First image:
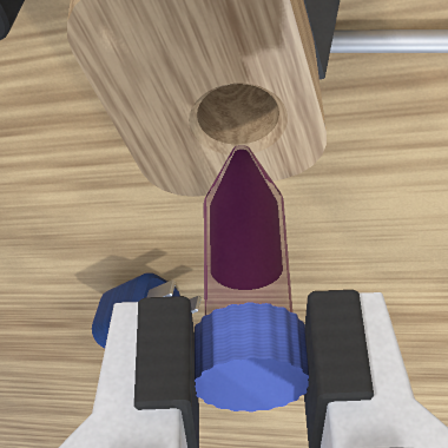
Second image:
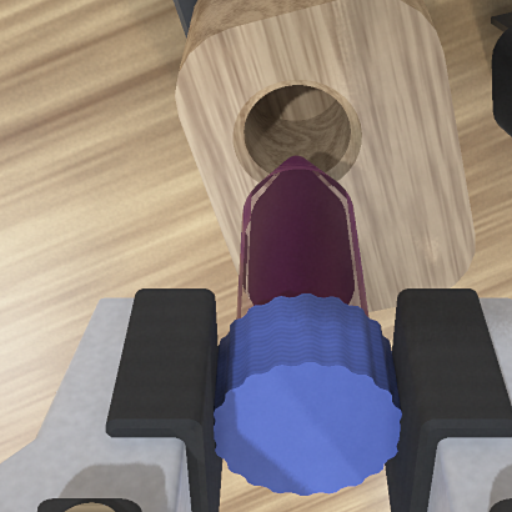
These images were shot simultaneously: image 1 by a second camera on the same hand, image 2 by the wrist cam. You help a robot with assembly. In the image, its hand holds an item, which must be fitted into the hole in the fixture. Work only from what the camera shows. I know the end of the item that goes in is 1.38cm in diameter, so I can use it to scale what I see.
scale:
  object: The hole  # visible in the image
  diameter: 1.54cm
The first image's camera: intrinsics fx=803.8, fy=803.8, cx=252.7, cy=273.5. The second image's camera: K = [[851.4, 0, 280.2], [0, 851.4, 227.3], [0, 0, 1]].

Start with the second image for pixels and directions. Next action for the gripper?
It's lined up and straight, so push it straight in.
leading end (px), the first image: [241, 151]
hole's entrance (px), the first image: [238, 121]
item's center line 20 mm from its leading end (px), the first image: [245, 239]
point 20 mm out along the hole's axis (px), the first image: [242, 203]
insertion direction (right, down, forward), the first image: [-0.05, -0.82, 0.57]
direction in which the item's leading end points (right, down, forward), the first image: [-0.04, -0.82, 0.57]
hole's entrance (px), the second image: [297, 139]
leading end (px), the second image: [296, 166]
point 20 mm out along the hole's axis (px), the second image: [300, 216]
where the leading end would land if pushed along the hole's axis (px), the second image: [295, 139]
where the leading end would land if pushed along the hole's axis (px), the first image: [239, 121]

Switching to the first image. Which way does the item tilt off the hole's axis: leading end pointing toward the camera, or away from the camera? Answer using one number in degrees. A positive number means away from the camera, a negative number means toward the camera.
0
